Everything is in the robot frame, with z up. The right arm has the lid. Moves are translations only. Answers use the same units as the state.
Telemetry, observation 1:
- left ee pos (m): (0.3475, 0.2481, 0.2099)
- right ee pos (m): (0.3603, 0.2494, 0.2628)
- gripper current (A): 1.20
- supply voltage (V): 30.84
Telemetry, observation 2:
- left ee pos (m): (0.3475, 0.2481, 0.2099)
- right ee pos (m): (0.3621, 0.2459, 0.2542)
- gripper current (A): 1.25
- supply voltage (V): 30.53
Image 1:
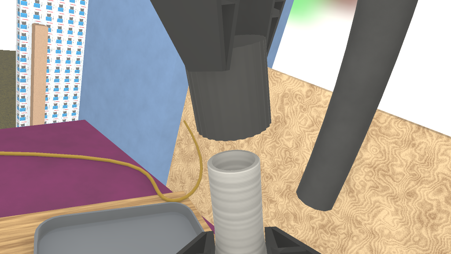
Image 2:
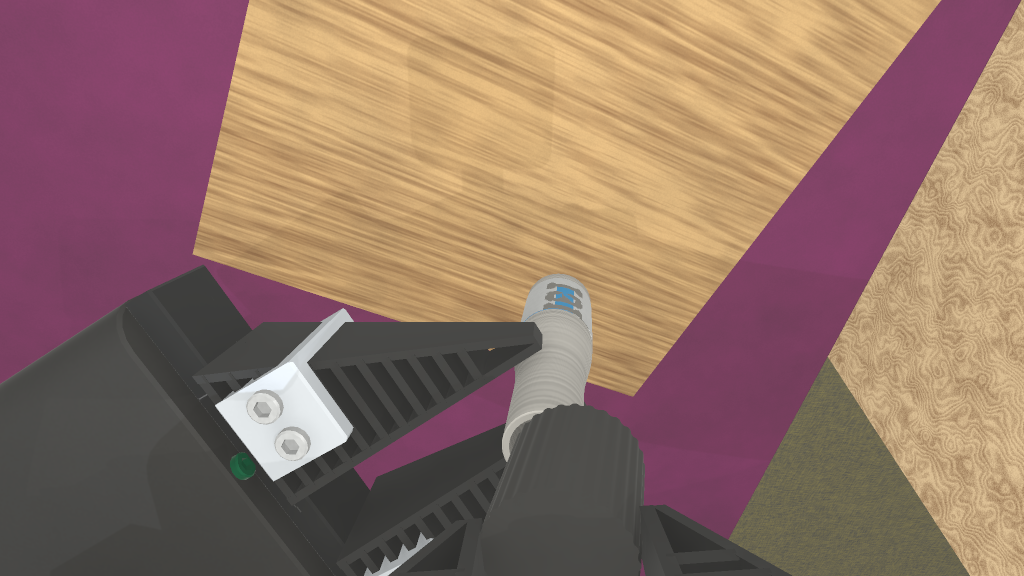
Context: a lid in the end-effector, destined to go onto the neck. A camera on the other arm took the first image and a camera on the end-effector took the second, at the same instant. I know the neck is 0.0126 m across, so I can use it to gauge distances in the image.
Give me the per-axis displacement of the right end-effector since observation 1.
(0.0018, -0.0035, -0.0086)
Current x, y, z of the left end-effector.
(0.3475, 0.2481, 0.2099)
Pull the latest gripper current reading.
1.25 A
